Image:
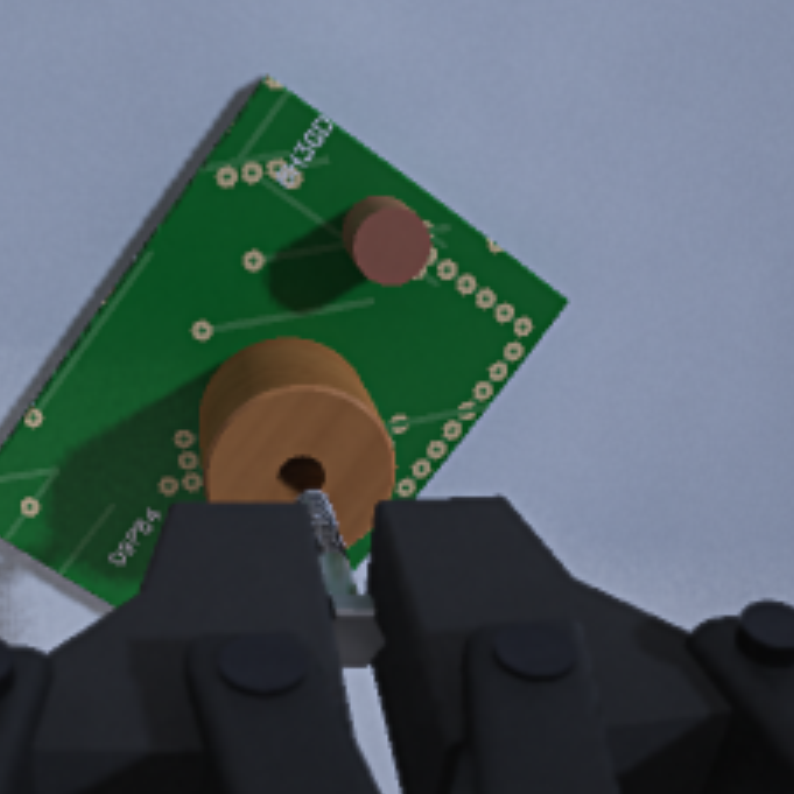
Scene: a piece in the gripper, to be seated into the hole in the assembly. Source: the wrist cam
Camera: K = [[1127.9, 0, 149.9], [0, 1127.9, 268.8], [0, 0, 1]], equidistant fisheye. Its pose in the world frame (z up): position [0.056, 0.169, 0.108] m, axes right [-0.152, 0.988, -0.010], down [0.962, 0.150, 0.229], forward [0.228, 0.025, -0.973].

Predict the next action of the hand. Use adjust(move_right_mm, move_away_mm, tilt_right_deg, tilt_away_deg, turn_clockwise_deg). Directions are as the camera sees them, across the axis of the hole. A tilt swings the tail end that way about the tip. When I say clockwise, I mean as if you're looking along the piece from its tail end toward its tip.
adjust(-0.3, 0.1, 0, 0, 0)
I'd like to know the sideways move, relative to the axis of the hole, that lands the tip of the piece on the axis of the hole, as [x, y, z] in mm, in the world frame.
[0.2, -0.2, 0.0]
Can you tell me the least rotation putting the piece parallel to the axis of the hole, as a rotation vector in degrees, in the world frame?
[0, 0, 0]
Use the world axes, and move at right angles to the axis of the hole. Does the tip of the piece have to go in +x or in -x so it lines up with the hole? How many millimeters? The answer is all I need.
+x, 0.2 mm
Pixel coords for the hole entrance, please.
(301, 478)
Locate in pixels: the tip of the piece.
(312, 504)
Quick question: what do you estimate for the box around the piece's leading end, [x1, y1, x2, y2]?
[294, 488, 329, 520]
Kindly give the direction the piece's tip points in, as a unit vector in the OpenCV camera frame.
[0.01, -0.23, 0.97]
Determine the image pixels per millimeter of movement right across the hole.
11.4
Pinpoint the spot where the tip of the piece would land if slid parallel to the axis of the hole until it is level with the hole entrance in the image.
(303, 476)
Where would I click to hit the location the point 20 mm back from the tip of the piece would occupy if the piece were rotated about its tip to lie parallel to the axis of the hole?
(347, 629)
